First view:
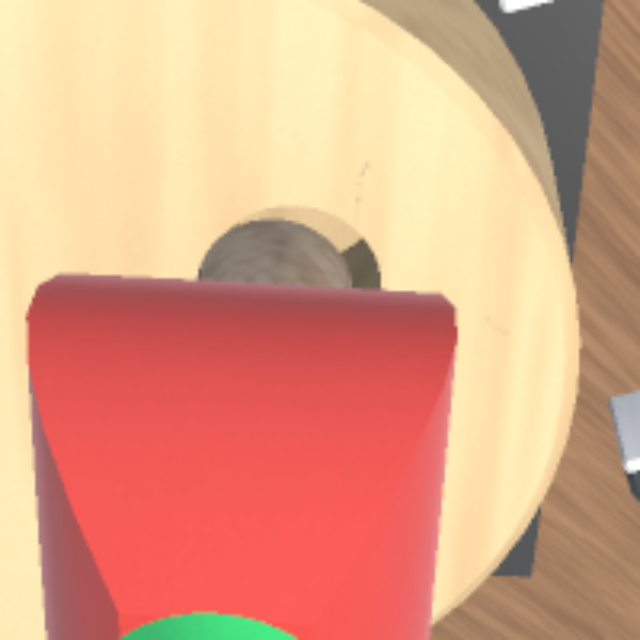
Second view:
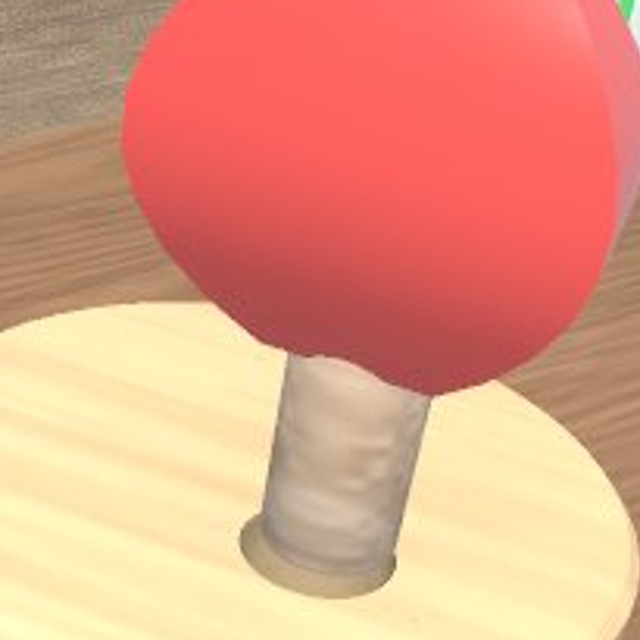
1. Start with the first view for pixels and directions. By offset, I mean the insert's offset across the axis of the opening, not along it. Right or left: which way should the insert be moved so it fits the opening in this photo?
right
